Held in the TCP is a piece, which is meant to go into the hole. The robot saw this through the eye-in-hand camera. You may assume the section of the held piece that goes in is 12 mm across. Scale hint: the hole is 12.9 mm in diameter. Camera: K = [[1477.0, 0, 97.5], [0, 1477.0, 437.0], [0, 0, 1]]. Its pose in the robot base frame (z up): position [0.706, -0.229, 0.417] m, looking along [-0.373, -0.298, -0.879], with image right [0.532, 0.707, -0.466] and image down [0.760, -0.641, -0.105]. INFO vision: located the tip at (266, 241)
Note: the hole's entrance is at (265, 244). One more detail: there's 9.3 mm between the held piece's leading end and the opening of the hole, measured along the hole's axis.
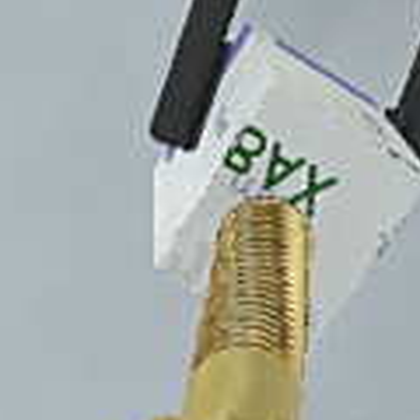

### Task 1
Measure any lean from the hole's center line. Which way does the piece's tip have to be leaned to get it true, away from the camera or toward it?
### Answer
Away
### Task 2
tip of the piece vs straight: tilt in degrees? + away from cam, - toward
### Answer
-5°
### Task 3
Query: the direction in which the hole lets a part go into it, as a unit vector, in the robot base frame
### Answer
[-0.63, 0.00, -0.78]
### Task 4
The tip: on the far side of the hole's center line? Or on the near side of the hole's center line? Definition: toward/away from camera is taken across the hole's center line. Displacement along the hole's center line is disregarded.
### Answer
Near side
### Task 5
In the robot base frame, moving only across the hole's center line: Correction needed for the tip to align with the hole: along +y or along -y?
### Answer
-y
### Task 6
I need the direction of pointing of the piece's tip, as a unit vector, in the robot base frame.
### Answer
[-0.62, 0.17, -0.77]
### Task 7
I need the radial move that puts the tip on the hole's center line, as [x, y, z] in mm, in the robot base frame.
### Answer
[2.1, -1.7, -1.7]
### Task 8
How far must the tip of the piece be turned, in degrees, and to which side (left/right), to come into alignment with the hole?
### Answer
9 degrees, left
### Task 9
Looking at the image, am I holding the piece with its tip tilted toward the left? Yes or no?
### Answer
No
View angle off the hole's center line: 16°
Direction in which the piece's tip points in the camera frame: [0.15, -0.50, 0.85]
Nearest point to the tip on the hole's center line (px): (270, 265)
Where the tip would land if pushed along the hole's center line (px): (260, 221)
